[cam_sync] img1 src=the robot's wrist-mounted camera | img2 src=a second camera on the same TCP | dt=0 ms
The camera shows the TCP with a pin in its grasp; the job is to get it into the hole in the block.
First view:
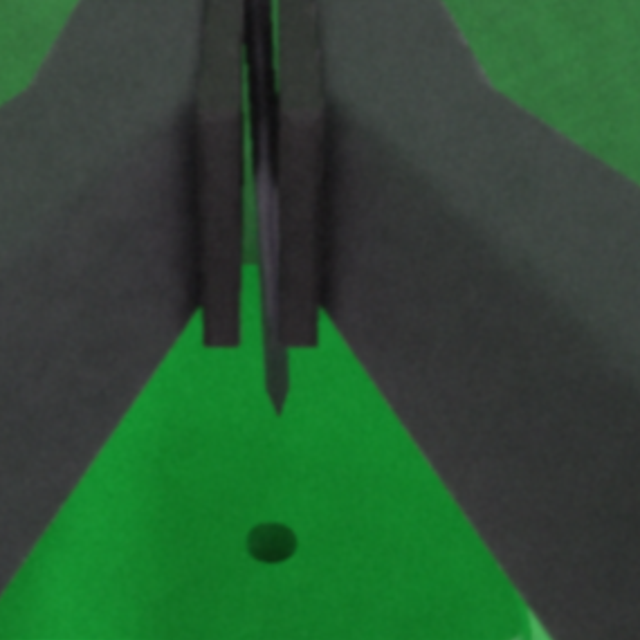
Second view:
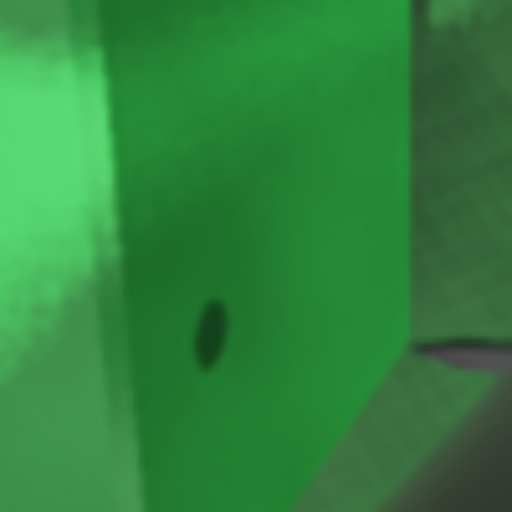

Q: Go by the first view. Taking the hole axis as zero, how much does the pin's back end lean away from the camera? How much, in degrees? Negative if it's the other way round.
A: -2

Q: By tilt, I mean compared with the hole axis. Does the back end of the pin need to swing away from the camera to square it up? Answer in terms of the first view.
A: Yes

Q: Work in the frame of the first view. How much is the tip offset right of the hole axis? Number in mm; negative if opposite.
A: 0.6

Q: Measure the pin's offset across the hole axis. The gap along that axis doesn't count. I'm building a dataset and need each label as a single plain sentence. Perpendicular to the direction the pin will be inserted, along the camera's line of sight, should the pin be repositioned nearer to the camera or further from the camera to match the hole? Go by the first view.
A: It should be repositioned nearer to the camera.

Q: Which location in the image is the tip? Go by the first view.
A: (279, 415)

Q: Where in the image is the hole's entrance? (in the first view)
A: (271, 542)

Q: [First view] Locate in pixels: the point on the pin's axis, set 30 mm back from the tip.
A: (262, 99)

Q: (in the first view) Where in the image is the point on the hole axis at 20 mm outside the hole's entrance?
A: (272, 350)

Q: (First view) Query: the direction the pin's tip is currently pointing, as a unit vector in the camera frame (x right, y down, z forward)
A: [0.05, 0.89, 0.46]

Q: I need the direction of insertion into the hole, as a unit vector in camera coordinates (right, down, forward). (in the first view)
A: [0.00, 0.91, 0.42]

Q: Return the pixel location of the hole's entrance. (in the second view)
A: (211, 334)

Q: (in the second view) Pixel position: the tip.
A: (411, 347)

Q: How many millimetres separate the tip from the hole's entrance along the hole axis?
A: 11.2 mm

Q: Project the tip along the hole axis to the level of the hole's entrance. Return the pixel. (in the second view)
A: (230, 325)

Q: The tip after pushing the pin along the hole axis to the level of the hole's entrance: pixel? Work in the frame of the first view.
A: (278, 517)

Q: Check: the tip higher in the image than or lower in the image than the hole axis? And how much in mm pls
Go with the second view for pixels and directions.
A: Higher, 0.7 mm

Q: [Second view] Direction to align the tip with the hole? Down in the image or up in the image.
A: Down
